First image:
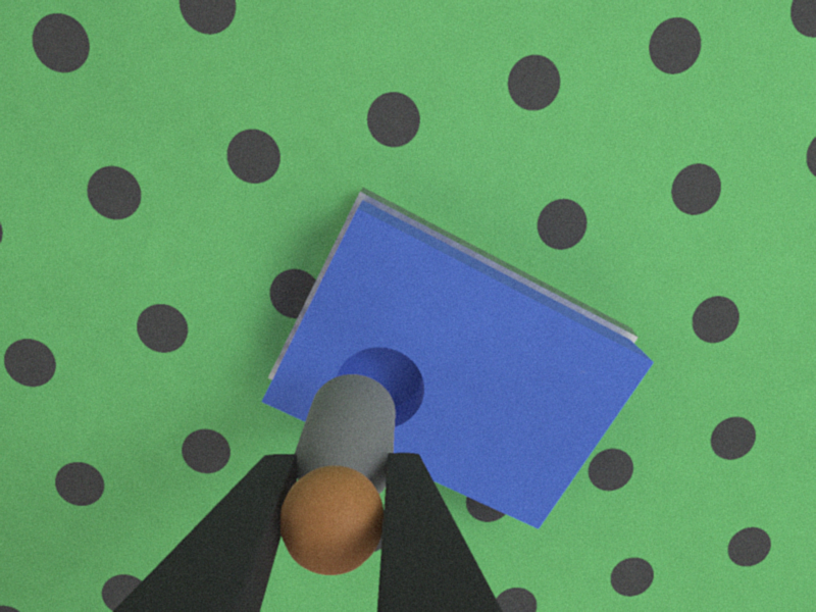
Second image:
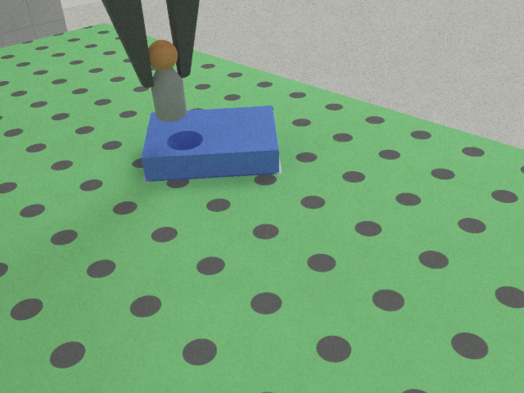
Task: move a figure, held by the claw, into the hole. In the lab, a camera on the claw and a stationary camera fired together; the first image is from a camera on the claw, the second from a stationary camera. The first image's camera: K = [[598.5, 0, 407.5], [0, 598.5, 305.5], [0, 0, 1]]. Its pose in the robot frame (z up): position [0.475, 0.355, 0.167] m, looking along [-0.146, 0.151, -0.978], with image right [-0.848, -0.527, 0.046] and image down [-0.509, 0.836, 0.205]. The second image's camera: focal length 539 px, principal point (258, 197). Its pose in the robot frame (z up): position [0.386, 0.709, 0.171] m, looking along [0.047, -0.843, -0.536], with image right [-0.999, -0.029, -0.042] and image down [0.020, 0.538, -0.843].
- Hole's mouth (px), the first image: (379, 389)
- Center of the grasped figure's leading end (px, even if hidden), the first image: (353, 412)
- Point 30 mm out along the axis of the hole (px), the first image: (373, 449)
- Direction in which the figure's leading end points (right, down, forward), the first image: [0.00, -0.29, 0.96]
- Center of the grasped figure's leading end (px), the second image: (171, 114)
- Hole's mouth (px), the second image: (184, 140)
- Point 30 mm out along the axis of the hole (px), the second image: (178, 98)
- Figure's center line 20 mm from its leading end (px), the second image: (167, 85)
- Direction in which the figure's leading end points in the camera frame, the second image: [0.04, 0.79, 0.62]
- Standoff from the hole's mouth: 18.8 mm
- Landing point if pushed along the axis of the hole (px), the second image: (175, 140)
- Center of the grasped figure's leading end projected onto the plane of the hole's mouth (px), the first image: (359, 378)
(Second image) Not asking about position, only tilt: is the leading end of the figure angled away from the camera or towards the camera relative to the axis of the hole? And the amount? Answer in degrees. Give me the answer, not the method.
0°
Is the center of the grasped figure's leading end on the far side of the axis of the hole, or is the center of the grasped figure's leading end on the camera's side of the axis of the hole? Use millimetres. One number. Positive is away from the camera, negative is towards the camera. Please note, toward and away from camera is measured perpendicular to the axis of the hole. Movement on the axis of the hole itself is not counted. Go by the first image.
-2.2
